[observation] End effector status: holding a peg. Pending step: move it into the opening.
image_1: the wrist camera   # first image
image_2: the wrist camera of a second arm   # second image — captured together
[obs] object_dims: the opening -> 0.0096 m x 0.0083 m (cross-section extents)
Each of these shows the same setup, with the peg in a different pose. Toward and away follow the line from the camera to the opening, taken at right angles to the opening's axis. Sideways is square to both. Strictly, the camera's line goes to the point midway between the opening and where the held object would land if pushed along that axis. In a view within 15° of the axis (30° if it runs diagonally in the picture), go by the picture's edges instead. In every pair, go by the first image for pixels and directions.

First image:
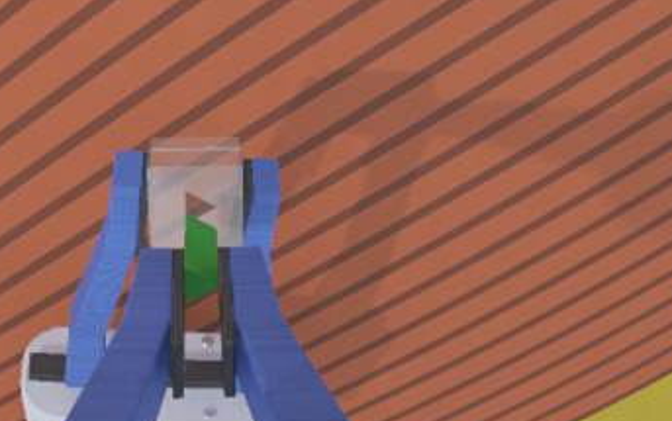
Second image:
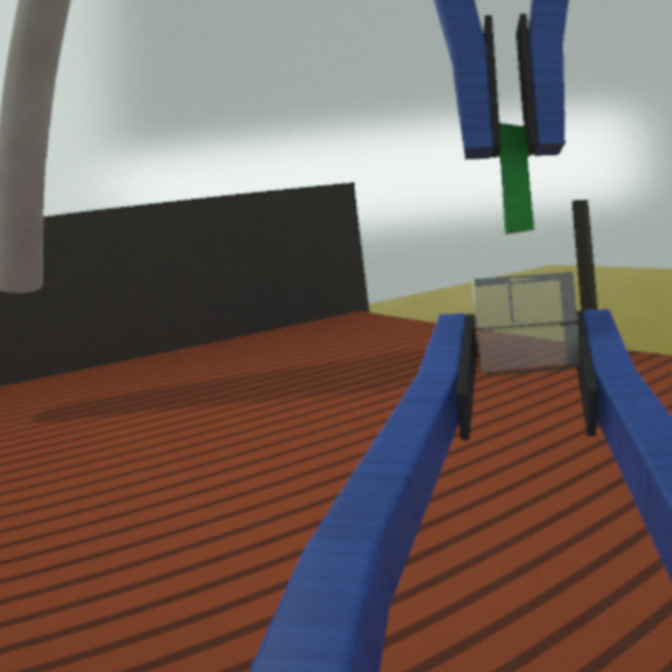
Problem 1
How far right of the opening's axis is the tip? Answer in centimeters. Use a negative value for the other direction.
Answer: 0.00
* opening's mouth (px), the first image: (195,207)

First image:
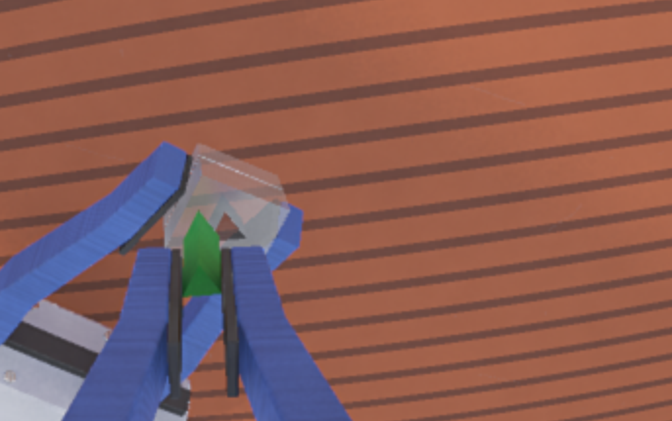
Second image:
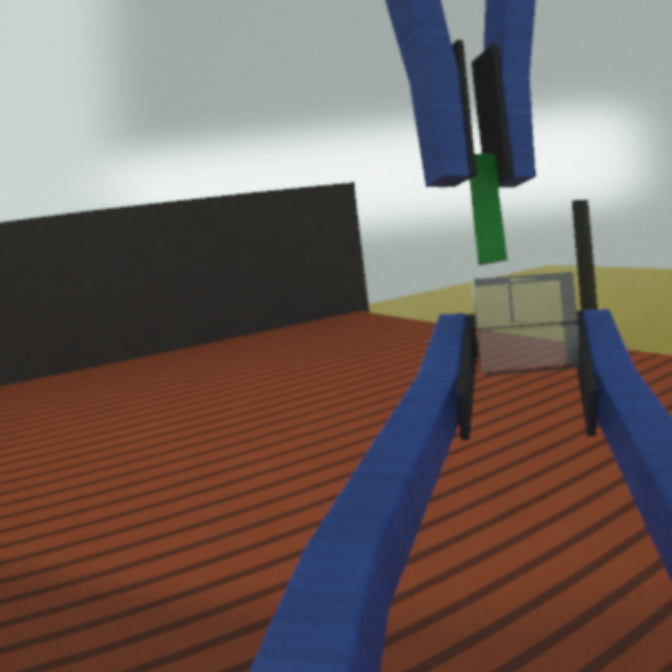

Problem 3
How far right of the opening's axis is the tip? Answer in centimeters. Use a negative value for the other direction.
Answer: -0.65
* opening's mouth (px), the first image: (226,230)

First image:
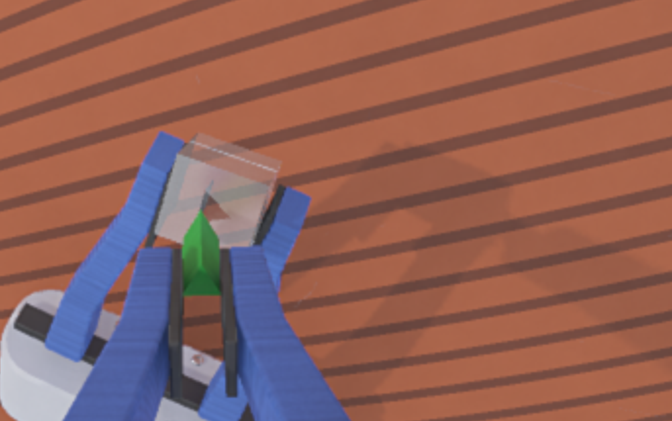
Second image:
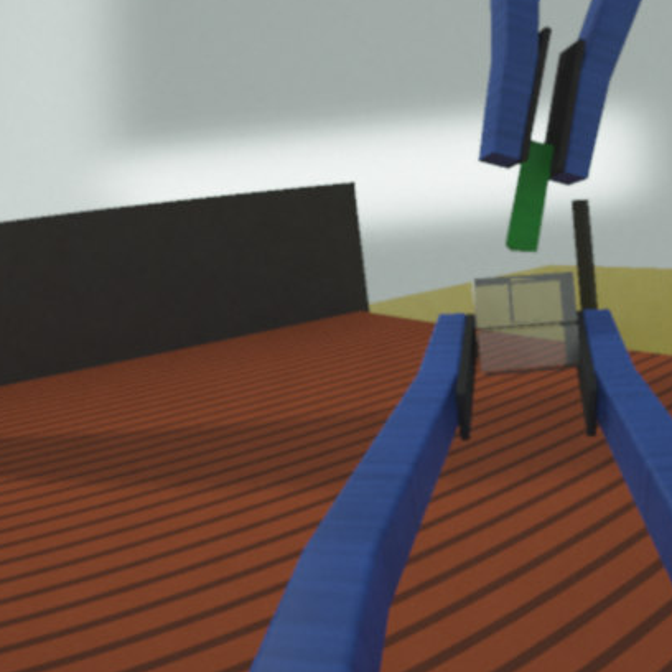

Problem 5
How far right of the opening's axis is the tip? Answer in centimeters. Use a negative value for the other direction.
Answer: -0.07
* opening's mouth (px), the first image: (210,210)

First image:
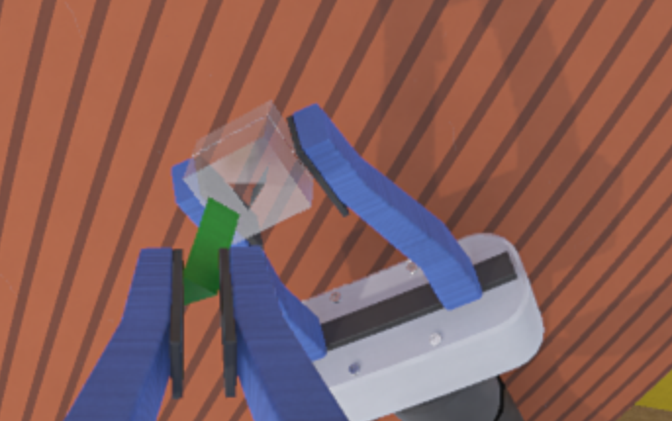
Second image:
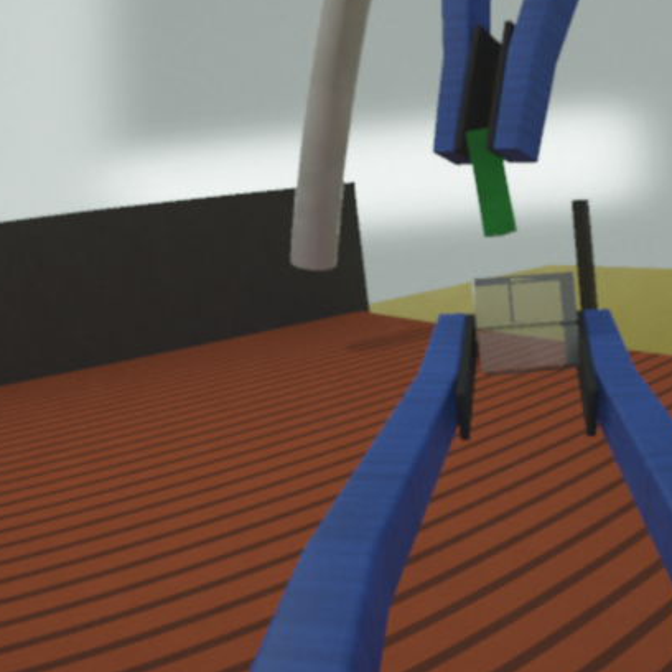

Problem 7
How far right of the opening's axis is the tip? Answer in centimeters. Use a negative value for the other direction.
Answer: -0.57
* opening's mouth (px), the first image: (247,192)

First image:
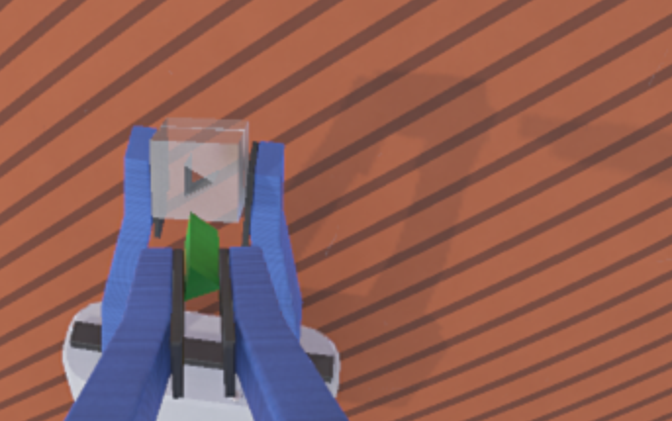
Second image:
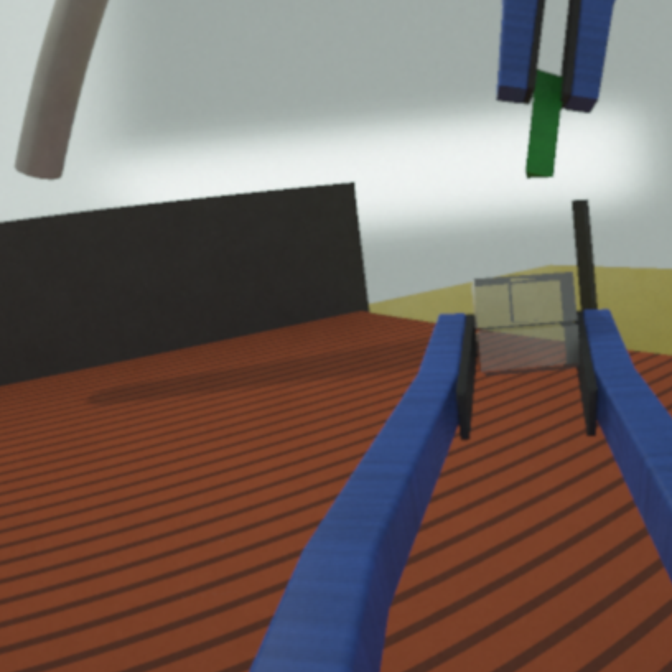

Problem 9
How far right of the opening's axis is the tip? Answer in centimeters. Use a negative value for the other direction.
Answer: 0.63
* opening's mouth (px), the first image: (194,181)
